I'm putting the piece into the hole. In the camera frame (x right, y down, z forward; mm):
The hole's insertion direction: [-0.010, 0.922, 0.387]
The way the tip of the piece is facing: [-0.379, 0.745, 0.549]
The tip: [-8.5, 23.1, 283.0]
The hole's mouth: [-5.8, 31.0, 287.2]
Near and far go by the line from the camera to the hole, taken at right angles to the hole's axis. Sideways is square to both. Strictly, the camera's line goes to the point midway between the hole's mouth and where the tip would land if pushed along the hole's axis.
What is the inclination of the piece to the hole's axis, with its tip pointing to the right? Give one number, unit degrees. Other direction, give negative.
-21

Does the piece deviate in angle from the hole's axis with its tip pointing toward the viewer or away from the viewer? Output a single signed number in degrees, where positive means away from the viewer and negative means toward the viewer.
14

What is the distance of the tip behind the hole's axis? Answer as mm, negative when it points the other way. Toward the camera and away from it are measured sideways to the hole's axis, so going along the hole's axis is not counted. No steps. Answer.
-0.8

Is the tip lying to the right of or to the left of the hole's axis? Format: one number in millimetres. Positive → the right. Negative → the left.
-2.8
